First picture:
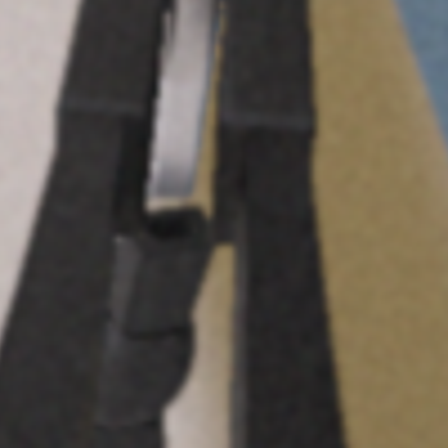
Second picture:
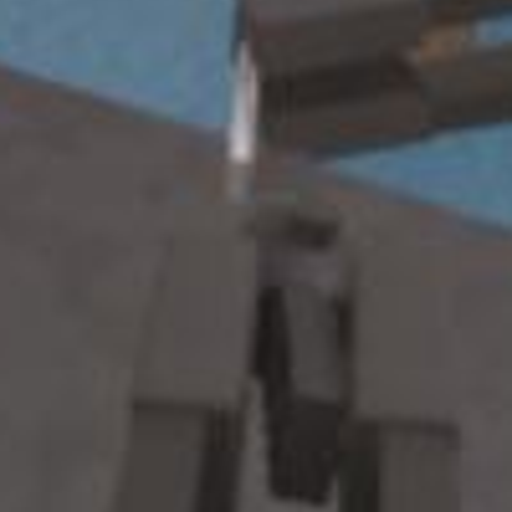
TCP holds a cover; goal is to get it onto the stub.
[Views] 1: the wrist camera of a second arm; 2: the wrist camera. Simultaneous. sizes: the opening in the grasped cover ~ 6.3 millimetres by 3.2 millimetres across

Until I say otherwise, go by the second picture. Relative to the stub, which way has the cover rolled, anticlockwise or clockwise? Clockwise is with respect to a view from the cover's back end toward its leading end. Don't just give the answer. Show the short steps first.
Across its leading end, its midline runs from (246, 183) to (303, 193)
Matched to the stub, that would run from (245, 187) to (303, 189)
So it's rolled about 9° clockwise
So: clockwise

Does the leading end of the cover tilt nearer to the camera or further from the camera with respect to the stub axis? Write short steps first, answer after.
If it were straight, the cover would be seen about 27° from end-on
It's seen about 21° from end-on
Its back end leans 27 - 21 = 6° nearer to the camera, so its leading end points further from the camera
So: further

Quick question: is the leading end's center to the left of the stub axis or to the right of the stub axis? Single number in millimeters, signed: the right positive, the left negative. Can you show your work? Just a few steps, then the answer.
Leading end at (274, 188), stub at (239, 180)
Gap along the axis ≈ 1.8 mm
Pushed straight on, it lands at (274, 181)
Its miss has a component of 35.6 px to the right
Scale that way ≈ 8.14 px/mm
Offset = 35.6 / 8.14 = 4.4 mm
So: 4.4

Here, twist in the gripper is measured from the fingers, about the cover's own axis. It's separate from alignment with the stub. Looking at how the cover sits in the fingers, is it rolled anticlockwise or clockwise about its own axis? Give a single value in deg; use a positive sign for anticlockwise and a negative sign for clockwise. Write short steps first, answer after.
Across its leading end, its midline runs from (246, 183) to (303, 193)
Square in the fingers, that would run from (245, 187) to (303, 189)
So it's rolled about 9° clockwise
So: -9

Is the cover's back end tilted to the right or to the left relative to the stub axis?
right

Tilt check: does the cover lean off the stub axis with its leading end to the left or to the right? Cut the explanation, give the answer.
left

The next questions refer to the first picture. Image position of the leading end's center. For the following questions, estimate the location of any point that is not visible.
(172, 228)

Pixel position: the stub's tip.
(170, 190)

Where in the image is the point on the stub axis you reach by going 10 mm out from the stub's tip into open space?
(165, 233)

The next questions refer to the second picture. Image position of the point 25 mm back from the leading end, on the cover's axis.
(286, 272)

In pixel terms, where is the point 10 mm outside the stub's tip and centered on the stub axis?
(236, 218)

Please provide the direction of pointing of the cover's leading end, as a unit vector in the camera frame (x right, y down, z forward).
[-0.04, -0.36, 0.93]

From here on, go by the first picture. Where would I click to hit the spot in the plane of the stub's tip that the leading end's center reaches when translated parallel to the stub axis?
(173, 220)

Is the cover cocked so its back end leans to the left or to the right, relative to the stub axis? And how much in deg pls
left, 6 degrees
